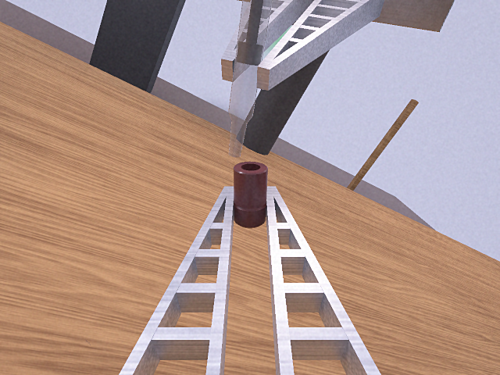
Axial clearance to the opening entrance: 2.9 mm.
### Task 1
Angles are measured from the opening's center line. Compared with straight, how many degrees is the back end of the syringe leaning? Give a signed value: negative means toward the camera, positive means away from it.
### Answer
-4°

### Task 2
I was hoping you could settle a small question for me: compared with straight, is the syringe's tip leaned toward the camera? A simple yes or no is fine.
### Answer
No

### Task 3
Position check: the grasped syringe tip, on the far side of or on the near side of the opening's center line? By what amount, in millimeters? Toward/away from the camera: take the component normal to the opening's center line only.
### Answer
far side, 5 mm

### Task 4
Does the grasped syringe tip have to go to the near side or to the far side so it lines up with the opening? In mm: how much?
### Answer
near side, 5 mm

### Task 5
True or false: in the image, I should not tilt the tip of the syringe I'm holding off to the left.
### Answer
True

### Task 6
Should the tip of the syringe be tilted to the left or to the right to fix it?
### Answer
The tip should be tilted to the right.
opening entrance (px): (250, 167)
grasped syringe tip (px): (234, 155)
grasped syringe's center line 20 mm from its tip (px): (242, 103)
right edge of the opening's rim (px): (260, 167)
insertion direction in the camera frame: [-0.02, 0.91, 0.42]
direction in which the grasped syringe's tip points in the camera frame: [-0.16, 0.87, 0.47]
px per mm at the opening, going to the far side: 1.0
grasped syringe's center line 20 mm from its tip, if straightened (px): (234, 102)
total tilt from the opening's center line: 9°
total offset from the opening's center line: 8 mm
